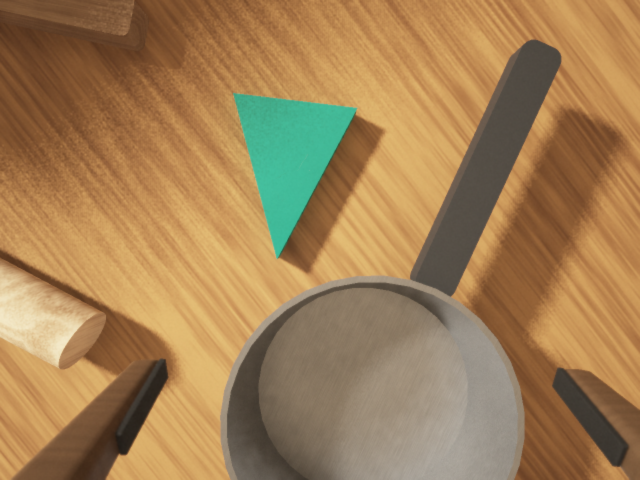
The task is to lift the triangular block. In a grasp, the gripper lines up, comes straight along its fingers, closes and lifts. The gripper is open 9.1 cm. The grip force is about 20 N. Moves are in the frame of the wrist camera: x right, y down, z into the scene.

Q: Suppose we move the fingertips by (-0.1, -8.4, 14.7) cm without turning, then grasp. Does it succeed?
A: No.

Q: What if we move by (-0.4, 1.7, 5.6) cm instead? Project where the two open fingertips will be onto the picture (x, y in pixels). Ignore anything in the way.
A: (214, 363) and (453, 369)

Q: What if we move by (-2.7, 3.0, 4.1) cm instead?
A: (135, 417) and (402, 423)

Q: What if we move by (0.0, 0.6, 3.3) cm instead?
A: (207, 353) and (492, 360)

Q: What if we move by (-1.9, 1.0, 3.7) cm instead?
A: (154, 362) and (429, 368)

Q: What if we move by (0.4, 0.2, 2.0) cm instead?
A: (209, 352) and (525, 359)
